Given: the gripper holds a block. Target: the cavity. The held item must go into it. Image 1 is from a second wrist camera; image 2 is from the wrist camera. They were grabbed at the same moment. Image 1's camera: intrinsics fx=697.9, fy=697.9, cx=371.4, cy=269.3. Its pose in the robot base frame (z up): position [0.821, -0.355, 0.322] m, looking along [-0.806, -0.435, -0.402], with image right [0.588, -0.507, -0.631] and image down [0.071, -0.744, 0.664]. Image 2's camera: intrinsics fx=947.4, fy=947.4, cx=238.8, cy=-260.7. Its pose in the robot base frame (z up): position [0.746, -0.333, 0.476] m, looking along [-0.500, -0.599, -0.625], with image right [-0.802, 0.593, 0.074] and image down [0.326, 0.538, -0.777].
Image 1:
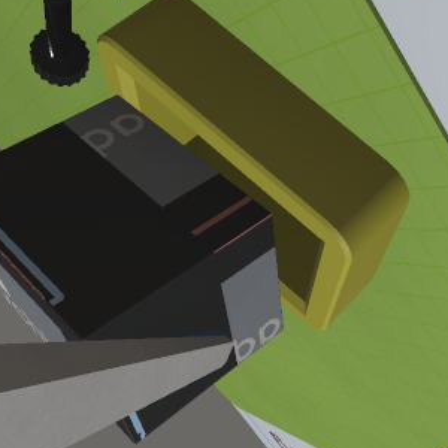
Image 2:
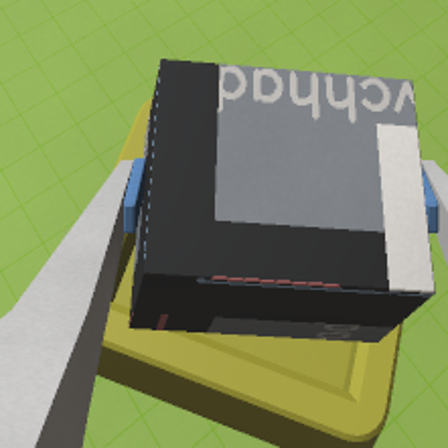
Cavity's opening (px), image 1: (219,203)
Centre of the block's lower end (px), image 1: (203,214)
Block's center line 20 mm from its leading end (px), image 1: (122,265)
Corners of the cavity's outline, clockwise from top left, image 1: (123,76), (315,239), (299,308), (146,175)
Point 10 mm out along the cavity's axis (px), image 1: (185,232)
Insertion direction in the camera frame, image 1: [0.63, -0.66, 0.40]
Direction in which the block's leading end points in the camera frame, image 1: [0.69, -0.54, 0.48]
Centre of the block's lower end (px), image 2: (255,233)
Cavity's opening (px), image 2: (251,242)
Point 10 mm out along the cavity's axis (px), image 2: (255,219)
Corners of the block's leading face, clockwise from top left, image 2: (145,135), (364,152), (377,343), (128,328)
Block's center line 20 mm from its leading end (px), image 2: (272,202)
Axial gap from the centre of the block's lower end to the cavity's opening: 4.4 mm
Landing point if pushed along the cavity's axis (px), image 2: (253,243)
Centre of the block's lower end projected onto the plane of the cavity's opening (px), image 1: (218,201)
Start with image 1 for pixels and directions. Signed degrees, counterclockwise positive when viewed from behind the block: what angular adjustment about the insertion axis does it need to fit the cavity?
-17.0
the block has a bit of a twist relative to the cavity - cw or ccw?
ccw
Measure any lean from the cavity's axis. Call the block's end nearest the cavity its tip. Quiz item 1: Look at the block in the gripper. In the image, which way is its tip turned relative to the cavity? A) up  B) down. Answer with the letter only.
B
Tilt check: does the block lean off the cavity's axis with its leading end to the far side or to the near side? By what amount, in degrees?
3.6° to the far side
